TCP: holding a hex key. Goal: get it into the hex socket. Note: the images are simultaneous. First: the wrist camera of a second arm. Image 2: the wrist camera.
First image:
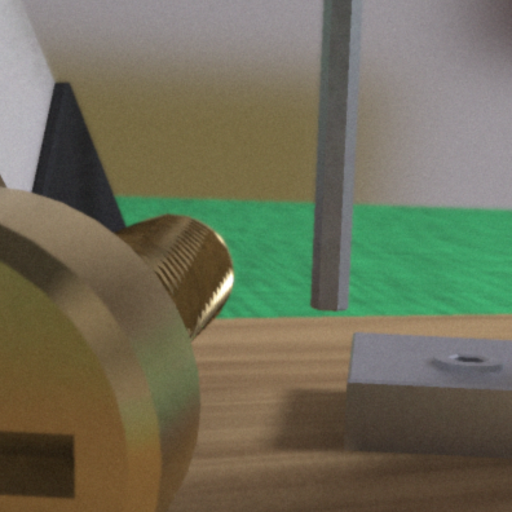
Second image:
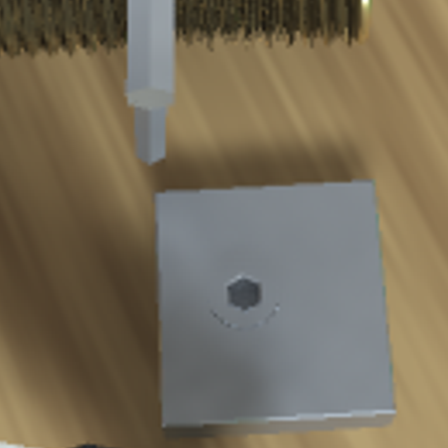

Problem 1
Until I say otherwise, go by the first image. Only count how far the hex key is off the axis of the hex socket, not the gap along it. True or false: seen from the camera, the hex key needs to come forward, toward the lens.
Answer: False

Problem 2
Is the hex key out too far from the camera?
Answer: No

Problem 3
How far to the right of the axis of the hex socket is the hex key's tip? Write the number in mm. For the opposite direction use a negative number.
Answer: -20.5

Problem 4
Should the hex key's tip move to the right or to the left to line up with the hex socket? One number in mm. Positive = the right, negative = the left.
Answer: 20.5

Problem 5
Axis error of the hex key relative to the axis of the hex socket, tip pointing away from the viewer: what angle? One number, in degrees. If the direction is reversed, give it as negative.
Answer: -3

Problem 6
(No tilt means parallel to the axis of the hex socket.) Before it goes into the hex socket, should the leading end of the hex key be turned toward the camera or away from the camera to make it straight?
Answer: away

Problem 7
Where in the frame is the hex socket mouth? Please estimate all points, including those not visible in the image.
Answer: (468, 358)

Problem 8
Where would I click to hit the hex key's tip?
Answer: (329, 309)

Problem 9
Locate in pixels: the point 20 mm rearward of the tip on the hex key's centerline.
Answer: (335, 161)

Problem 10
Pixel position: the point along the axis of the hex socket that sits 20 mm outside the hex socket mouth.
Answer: (478, 226)

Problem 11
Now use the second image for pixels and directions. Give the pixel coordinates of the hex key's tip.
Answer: (150, 149)

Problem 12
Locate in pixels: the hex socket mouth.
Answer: (244, 292)

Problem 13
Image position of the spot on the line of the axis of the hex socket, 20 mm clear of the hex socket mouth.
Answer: (244, 251)

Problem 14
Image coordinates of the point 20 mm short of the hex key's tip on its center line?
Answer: (150, 95)

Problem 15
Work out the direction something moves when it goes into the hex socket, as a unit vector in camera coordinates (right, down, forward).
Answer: [0.05, 0.48, 0.88]

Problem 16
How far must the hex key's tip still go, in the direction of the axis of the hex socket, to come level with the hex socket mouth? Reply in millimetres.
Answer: 8.6 mm

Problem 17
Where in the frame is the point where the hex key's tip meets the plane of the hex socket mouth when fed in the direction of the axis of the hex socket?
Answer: (153, 170)

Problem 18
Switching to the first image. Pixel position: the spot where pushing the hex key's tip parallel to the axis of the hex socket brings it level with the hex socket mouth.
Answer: (326, 370)
